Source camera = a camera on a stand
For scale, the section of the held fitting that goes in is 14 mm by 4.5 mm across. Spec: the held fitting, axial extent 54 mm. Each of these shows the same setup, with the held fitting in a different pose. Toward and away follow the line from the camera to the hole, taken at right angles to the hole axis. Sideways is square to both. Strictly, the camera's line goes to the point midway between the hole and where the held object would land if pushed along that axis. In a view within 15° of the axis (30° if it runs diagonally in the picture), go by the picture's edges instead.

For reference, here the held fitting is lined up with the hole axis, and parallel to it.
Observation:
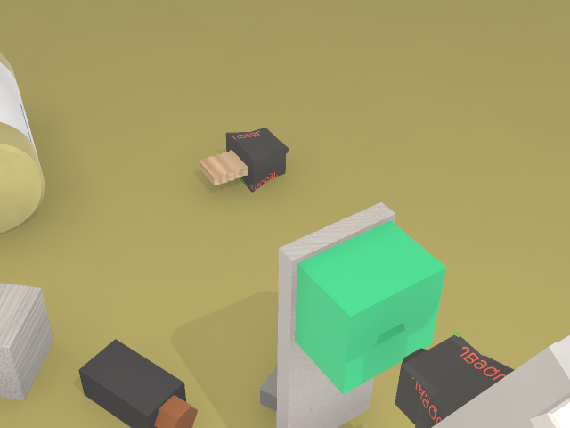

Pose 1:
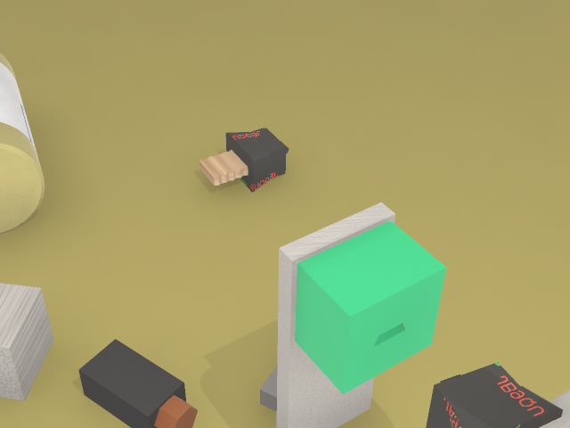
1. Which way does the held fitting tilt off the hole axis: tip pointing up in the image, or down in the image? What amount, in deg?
Up, 5.1 deg
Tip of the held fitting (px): (449, 381)
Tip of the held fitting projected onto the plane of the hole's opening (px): (396, 330)

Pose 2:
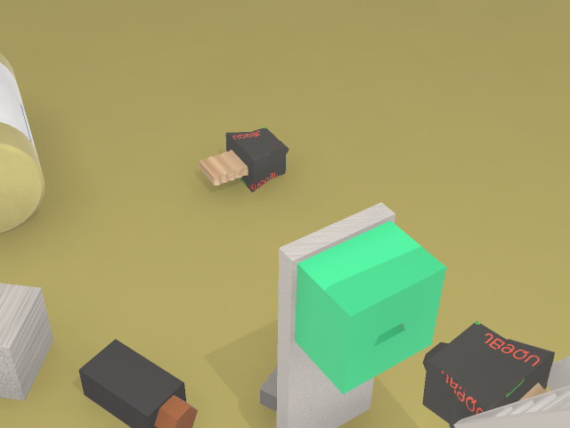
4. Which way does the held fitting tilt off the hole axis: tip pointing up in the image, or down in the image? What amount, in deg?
Down, 9.2 deg
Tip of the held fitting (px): (432, 351)
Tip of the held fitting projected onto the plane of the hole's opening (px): (391, 312)

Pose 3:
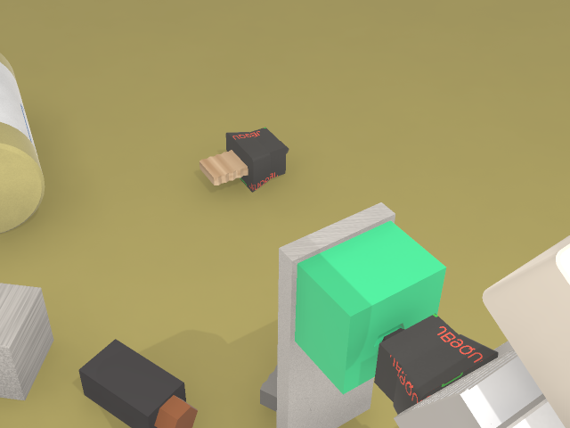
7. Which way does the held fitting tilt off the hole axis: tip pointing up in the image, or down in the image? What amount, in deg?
Up, 0.2 deg
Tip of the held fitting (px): (391, 335)
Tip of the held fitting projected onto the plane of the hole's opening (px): (390, 333)
